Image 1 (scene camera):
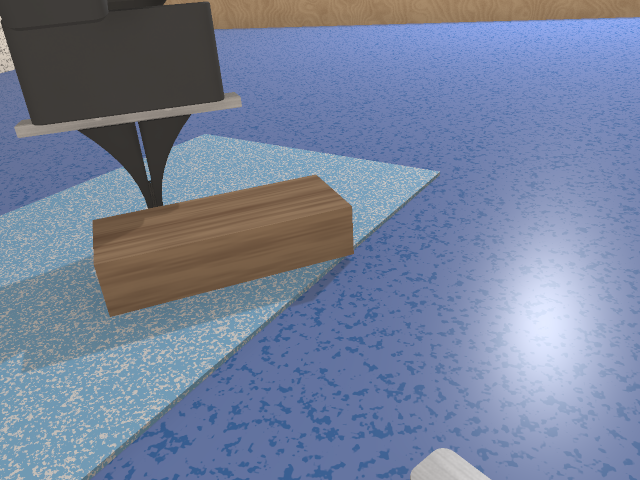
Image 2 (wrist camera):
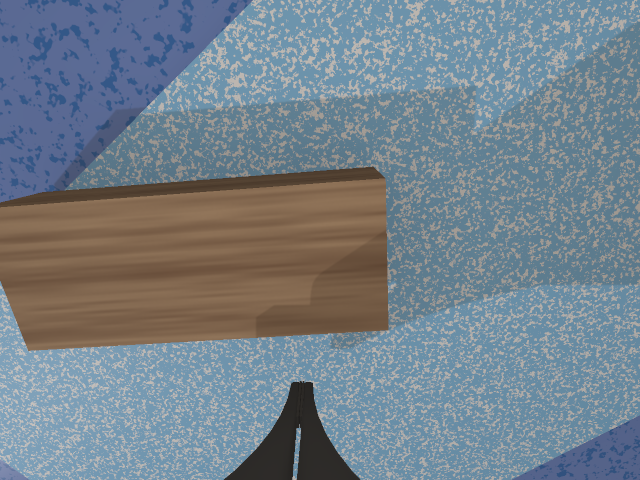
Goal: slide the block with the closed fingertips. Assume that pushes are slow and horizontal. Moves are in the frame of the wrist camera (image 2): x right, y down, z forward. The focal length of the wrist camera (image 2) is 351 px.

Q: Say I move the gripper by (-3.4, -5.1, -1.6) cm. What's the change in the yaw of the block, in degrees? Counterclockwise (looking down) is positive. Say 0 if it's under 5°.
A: 0
